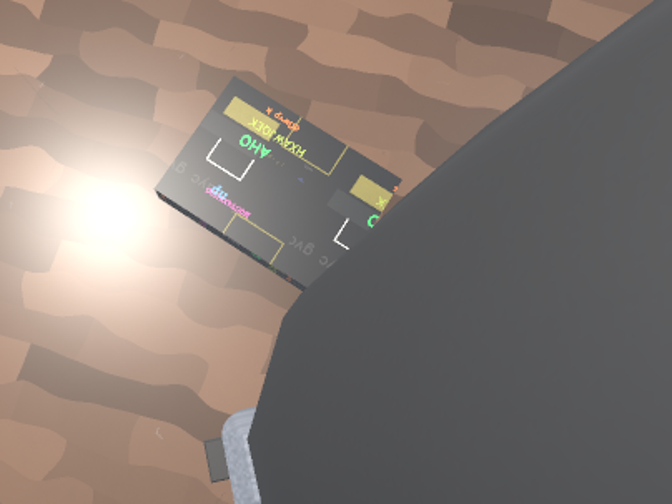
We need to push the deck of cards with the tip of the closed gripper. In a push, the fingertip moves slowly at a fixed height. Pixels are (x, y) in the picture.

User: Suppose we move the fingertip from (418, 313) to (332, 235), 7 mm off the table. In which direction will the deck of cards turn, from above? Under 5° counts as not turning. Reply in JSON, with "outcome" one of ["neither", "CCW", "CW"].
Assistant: {"outcome": "neither"}
